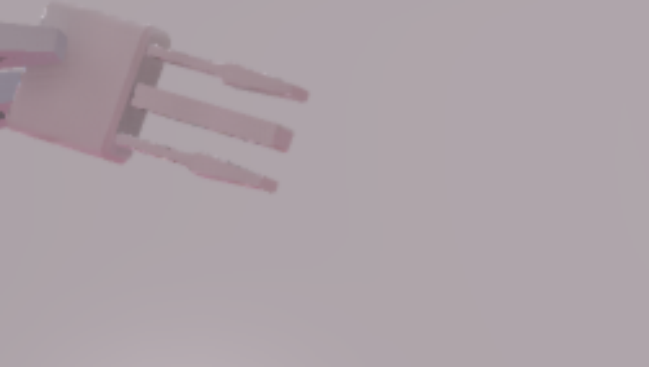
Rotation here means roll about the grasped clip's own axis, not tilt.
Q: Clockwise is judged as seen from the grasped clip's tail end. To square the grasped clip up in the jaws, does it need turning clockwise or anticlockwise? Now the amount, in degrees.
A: Anticlockwise, 18°

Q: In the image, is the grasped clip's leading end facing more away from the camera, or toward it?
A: Toward

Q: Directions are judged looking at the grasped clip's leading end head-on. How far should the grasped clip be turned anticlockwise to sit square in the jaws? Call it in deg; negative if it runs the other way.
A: -18

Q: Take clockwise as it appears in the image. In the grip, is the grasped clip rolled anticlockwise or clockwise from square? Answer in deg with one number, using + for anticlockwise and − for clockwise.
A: +18
